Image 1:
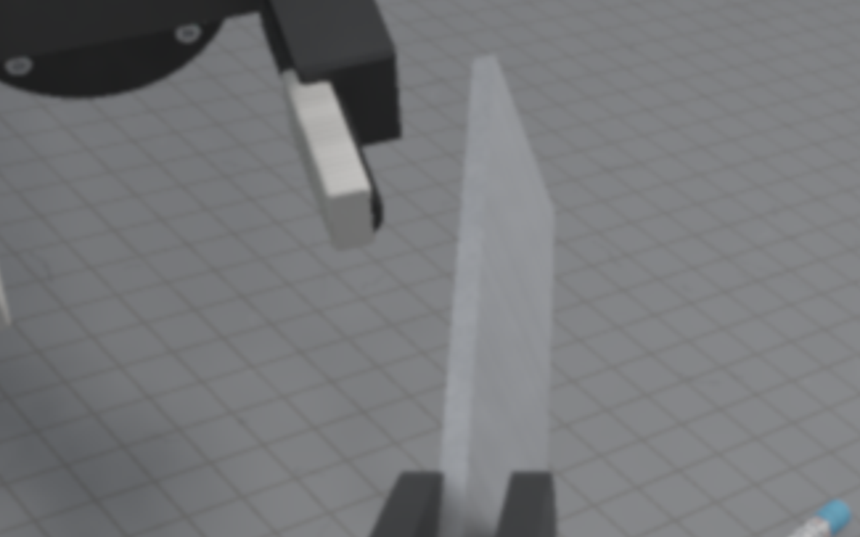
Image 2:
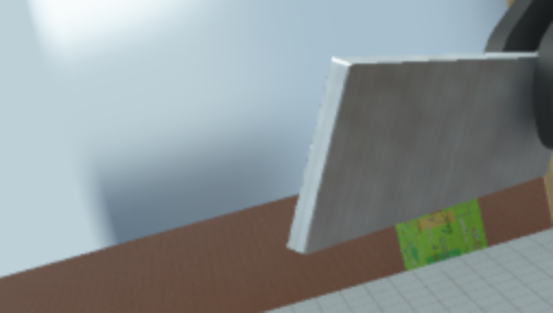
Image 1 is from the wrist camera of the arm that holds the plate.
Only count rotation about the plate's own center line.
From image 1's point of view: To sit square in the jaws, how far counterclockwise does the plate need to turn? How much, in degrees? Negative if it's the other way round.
-14
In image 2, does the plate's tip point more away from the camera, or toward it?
Toward
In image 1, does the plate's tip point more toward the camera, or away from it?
Away
